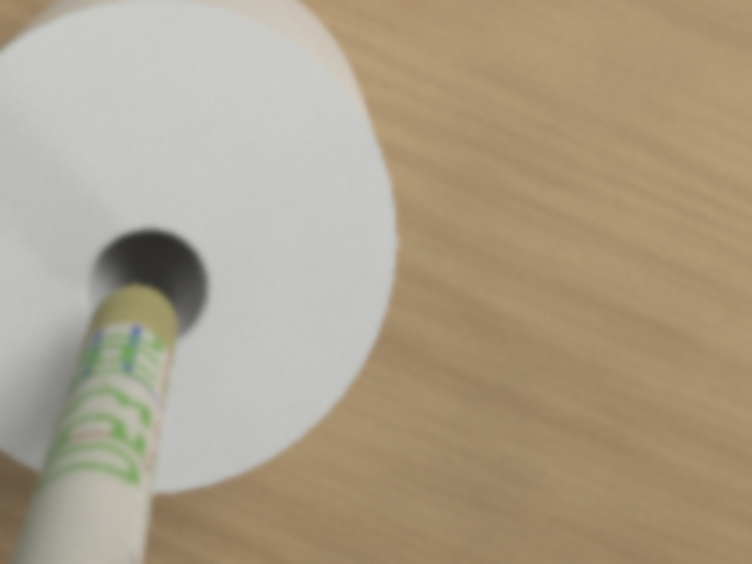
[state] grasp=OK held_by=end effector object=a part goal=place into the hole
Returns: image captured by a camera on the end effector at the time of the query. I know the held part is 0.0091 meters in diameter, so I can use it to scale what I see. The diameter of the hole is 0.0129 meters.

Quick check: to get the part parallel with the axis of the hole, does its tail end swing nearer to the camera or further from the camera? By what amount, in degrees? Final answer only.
0°

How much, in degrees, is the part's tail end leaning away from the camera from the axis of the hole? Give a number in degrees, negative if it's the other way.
0

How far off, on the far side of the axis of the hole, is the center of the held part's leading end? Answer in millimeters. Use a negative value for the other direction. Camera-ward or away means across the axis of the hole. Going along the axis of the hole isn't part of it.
+2

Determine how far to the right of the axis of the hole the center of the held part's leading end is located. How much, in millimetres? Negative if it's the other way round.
0

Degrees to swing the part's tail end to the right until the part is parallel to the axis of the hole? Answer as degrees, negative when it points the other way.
0
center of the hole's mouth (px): (146, 290)
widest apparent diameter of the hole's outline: 122 px
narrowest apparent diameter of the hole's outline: 117 px
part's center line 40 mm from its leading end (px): (92, 497)
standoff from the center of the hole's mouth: 7 mm
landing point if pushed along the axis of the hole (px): (139, 305)
